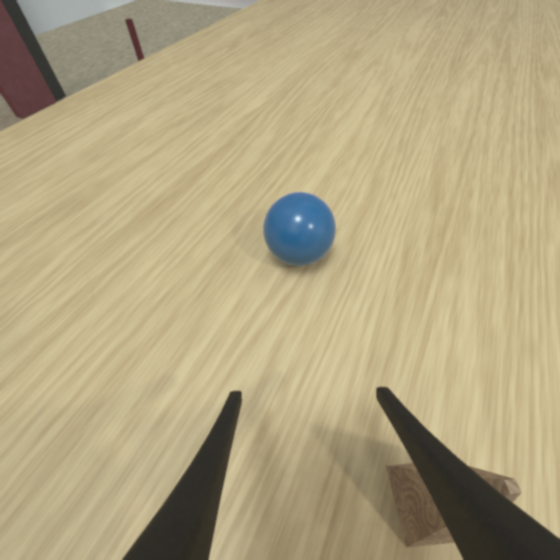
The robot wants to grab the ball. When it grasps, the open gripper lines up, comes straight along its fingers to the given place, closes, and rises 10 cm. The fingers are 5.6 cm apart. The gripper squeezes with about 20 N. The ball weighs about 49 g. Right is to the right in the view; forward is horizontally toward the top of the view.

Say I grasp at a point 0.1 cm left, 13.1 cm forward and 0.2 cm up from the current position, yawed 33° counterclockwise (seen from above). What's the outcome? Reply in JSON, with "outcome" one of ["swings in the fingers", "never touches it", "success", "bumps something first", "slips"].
{"outcome": "never touches it"}

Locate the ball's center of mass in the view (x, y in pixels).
[299, 229]
